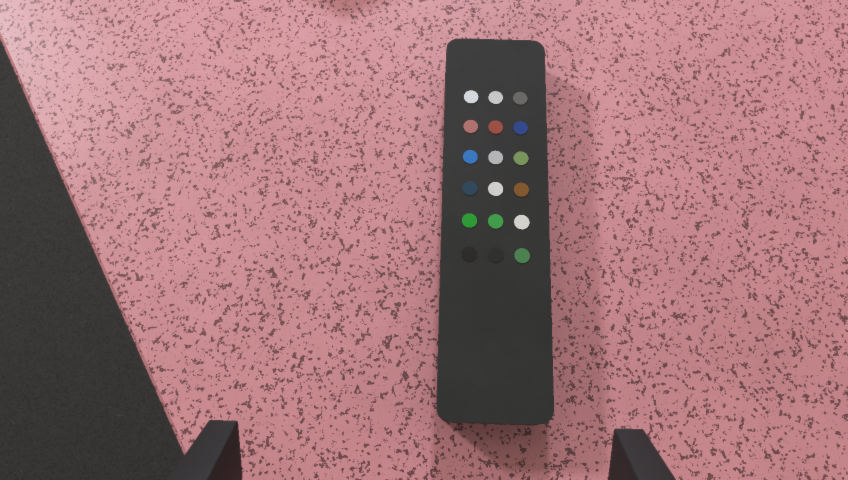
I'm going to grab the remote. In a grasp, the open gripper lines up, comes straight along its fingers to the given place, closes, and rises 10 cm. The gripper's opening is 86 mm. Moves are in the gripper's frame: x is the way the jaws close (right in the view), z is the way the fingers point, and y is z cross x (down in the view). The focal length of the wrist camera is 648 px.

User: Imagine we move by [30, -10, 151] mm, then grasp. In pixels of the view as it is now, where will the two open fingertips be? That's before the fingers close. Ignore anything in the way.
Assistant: [399, 227] and [591, 231]

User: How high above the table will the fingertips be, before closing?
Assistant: 25 mm

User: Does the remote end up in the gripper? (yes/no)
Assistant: no

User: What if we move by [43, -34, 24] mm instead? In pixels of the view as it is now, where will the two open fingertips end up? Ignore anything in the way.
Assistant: [427, 281] and [771, 287]
